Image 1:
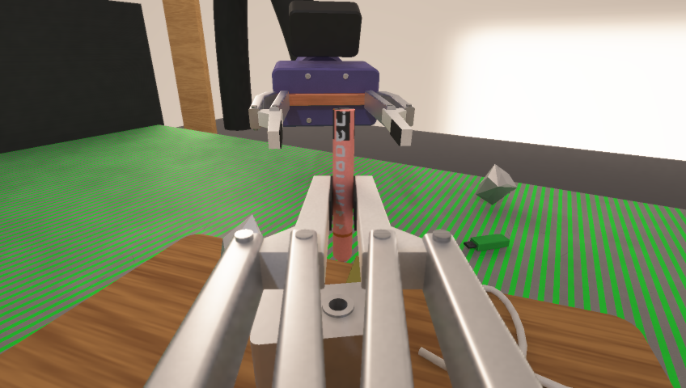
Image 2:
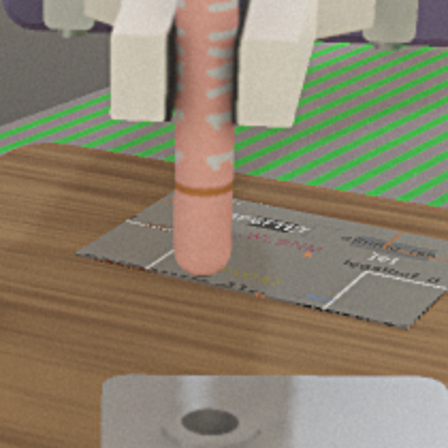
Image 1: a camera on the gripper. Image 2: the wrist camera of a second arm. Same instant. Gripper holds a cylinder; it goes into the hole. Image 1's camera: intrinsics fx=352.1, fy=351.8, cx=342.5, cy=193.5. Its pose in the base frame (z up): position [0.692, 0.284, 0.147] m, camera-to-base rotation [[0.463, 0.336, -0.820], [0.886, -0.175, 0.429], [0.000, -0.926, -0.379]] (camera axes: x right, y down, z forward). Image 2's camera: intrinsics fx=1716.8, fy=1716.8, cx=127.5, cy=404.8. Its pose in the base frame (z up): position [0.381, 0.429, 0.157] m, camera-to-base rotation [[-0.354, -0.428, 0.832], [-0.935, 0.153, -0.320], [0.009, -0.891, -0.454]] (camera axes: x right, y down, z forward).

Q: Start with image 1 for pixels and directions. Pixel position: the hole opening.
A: (338, 304)
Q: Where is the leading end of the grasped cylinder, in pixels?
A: (342, 260)
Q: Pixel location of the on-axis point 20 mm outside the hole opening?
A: (337, 265)
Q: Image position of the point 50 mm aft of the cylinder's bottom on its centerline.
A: (343, 141)
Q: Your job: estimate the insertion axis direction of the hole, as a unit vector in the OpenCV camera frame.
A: [0.00, 0.93, 0.38]
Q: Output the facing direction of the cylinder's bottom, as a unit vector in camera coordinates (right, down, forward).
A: [-0.01, 0.93, 0.37]
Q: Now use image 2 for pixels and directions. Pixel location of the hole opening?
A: (210, 422)
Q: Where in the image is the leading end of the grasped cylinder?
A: (202, 274)
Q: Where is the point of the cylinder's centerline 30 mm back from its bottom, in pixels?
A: (206, 60)
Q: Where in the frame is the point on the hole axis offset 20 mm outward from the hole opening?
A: (214, 293)
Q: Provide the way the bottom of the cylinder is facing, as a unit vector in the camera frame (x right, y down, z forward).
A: [0.00, 0.89, 0.46]
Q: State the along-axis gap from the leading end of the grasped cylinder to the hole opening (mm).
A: 23 mm
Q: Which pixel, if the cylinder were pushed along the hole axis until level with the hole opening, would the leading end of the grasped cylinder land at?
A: (197, 421)
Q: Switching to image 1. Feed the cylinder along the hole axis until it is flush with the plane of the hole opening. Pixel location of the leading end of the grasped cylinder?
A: (342, 304)
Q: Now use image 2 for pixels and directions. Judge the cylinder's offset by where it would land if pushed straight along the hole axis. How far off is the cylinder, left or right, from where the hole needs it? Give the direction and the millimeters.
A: 2 mm left
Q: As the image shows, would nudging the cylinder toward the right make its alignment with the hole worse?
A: No
